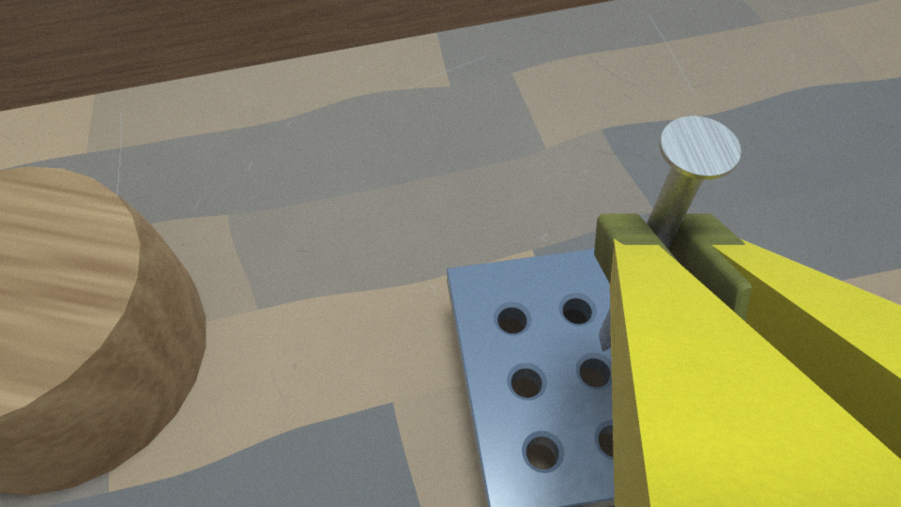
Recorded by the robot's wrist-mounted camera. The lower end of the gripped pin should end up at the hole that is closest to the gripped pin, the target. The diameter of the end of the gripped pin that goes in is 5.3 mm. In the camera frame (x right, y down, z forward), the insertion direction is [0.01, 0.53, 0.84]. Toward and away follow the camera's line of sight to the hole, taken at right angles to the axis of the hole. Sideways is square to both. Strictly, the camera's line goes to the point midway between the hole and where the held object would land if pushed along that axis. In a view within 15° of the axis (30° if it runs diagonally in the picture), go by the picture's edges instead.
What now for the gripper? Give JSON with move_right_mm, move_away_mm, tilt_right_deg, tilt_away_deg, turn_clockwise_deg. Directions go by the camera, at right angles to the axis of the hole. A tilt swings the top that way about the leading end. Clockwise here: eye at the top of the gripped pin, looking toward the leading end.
{"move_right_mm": 0.4, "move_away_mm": -0.5, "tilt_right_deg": 0, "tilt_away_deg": 0, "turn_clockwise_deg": 0}
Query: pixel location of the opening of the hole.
(595, 371)
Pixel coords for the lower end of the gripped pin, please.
(603, 350)
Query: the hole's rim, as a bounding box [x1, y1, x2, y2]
[580, 356, 611, 385]
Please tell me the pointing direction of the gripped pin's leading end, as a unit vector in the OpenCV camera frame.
[0.00, 0.53, 0.84]
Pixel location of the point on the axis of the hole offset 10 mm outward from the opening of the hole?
(603, 355)
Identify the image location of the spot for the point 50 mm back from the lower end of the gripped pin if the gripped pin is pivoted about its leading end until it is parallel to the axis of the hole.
(655, 236)
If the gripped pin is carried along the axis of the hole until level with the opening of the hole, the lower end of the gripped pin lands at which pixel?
(594, 368)
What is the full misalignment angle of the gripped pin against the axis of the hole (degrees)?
0°
